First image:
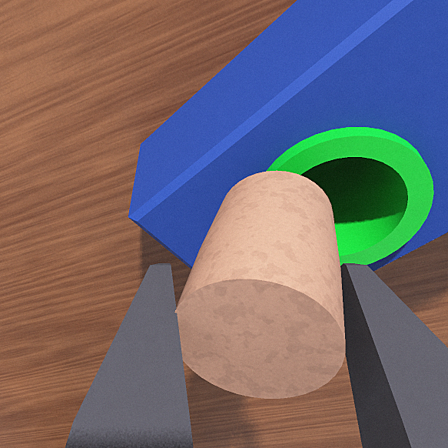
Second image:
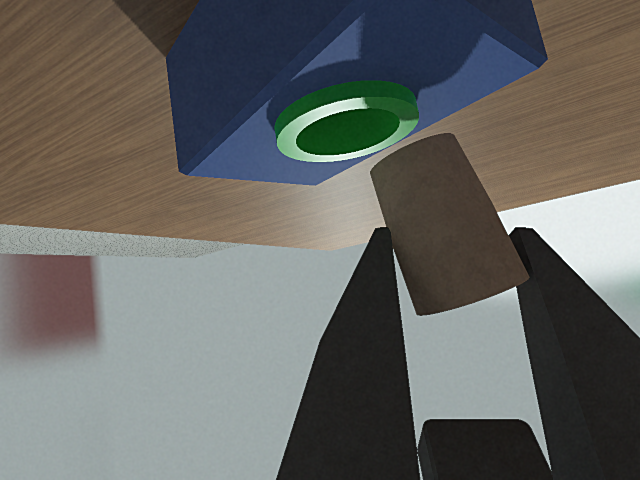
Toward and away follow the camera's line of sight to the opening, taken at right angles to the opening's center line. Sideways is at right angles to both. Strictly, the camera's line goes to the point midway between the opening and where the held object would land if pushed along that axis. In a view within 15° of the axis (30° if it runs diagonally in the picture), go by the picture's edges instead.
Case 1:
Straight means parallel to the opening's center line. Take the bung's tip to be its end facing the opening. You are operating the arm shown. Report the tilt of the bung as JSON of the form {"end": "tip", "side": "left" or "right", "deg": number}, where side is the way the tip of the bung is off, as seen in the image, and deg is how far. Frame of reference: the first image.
{"end": "tip", "side": "right", "deg": 9}
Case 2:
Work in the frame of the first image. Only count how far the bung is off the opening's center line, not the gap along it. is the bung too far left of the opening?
yes
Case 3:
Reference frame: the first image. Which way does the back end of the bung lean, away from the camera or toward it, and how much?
Toward the camera, 5 degrees.
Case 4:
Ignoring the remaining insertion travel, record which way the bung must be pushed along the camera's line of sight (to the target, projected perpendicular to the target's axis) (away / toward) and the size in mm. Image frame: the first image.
Away, 9.0 mm
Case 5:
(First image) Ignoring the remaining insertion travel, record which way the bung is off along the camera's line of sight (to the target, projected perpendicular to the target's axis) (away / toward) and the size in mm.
Toward, 9.0 mm
